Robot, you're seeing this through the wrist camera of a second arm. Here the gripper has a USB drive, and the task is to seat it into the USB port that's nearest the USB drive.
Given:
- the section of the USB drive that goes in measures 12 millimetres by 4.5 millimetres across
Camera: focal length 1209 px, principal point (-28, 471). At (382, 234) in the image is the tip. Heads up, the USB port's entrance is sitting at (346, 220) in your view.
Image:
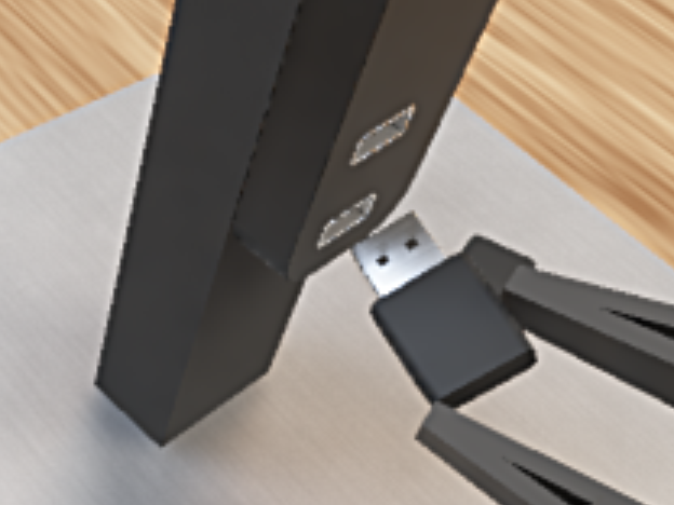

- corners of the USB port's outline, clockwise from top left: (327, 226), (374, 195), (365, 215), (319, 245)
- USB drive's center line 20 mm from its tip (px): (443, 321)
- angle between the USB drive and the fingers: 35°
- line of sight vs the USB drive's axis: 60°
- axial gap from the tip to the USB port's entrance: 7 mm
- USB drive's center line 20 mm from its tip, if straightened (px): (475, 305)
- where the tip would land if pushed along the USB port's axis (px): (351, 210)
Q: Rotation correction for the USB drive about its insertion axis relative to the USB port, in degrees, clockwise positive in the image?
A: +32
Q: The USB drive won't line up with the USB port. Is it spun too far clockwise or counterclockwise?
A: It's spun 32° too far counterclockwise.
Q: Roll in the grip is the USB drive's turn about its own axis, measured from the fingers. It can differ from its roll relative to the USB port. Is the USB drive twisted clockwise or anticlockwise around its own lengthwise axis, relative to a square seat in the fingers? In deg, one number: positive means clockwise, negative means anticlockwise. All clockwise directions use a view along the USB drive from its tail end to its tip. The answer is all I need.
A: +5
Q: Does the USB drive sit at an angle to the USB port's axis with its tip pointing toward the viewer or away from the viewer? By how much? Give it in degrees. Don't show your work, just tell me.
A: away, 14°
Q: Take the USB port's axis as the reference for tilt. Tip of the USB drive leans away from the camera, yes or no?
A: Yes
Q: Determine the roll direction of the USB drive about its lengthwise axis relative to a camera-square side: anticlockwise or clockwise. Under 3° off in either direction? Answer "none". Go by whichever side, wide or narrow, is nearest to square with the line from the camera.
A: clockwise
